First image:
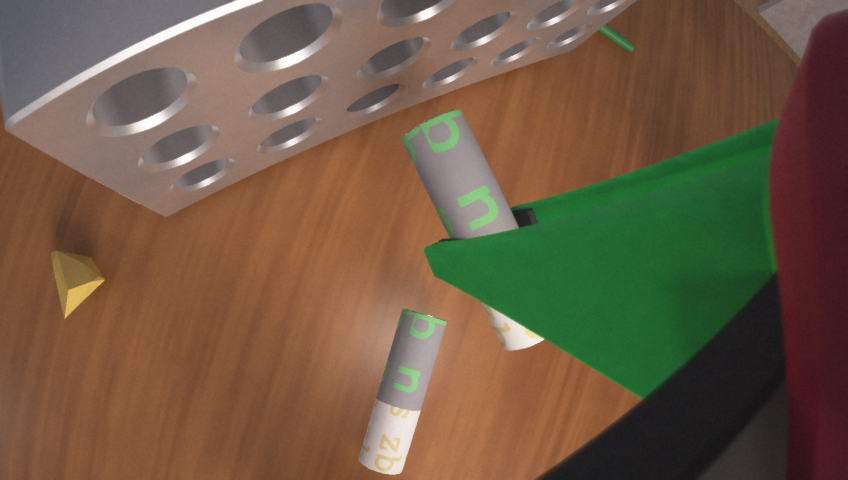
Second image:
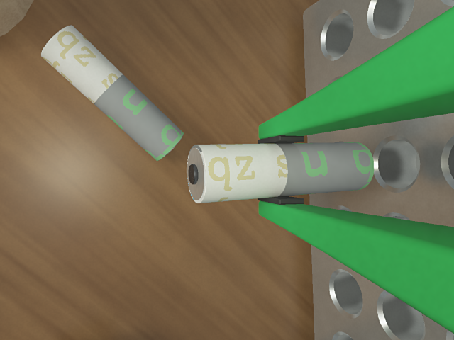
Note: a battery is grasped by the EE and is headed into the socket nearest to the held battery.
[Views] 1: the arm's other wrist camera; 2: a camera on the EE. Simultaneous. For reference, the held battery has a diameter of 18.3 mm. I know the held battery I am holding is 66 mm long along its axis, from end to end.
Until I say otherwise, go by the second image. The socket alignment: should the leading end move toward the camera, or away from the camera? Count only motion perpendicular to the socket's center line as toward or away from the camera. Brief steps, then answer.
The second image: leading end at [356, 166], socket at [394, 164]
The first image: leading end at [430, 124], socket at [394, 60]
Let g be the gap along the axis, d the offset away from the second image's camera, and s the offset downward in the second image
s ≈ 0.1 mm
In the second image it looks 13.2 mm out along the axis: 0.66 g + 0.75 d = 13.2
In the first image it looks 20.4 mm out along the axis: 0.94 g + 0.31 d + 0.13 s = 20.4
Solving: g = 22.4 mm, d = -2.1 mm
Final answer: Away
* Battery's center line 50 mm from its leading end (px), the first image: [510, 288]
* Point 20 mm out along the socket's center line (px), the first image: [425, 120]
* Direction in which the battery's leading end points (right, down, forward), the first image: [-0.44, -0.90, -0.05]
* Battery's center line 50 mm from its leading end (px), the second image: [238, 171]
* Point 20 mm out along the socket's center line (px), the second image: [357, 165]
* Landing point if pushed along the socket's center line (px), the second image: [398, 164]
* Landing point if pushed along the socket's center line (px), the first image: [395, 57]
